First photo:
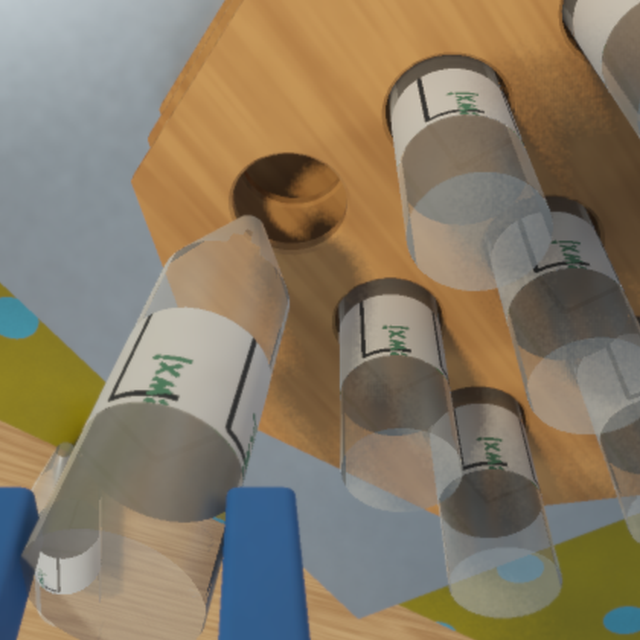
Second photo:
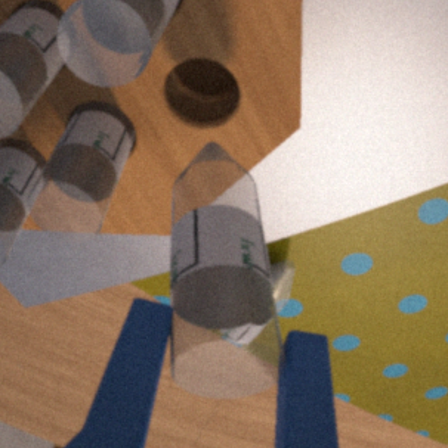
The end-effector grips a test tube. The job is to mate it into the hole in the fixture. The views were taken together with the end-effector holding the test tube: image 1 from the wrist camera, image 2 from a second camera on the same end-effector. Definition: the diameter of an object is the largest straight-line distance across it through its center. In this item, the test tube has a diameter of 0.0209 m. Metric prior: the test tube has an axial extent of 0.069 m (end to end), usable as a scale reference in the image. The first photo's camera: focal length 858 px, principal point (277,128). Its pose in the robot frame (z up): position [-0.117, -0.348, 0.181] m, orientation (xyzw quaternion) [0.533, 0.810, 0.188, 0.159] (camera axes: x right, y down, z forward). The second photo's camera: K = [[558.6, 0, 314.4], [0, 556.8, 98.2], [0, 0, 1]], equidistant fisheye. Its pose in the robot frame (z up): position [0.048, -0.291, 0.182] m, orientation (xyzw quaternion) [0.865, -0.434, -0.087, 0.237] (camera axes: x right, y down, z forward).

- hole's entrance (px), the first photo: (289,205)
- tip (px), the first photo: (249,227)
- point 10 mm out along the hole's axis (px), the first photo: (287,234)
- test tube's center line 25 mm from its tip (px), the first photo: (214,321)
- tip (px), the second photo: (212,149)
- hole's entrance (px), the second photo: (201,94)
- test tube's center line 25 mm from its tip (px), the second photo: (215,211)
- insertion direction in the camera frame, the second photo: [-0.06, -0.49, 0.87]
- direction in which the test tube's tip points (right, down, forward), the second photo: [-0.18, -0.51, 0.84]
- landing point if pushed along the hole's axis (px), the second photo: (218,116)
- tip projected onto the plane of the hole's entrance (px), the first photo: (257,176)
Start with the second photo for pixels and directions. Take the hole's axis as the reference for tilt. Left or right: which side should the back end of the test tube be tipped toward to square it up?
Left
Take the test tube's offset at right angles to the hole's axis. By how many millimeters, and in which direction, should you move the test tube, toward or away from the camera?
6.2 mm toward the camera
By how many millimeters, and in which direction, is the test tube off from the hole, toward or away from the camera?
6.2 mm away from the camera
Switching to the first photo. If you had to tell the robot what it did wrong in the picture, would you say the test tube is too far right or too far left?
I'd say it's too far left.
